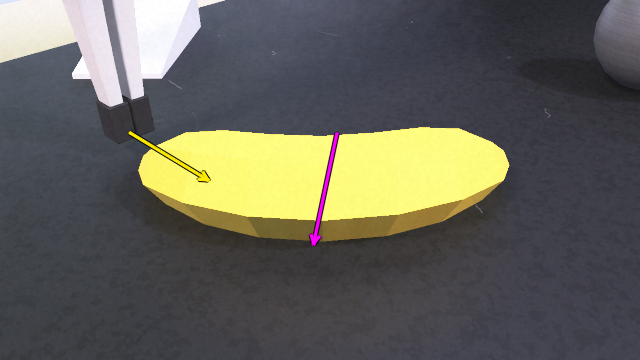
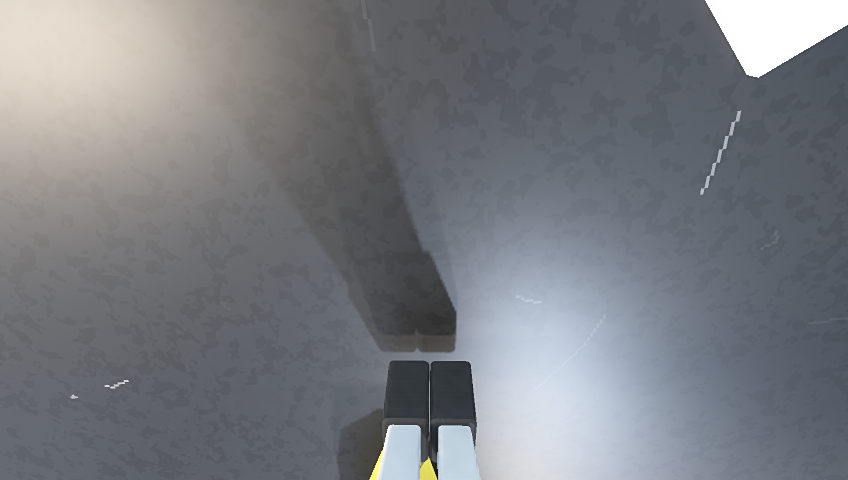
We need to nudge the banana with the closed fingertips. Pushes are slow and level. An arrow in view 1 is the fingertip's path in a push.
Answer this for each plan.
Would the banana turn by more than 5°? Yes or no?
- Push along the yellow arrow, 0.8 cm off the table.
Yes
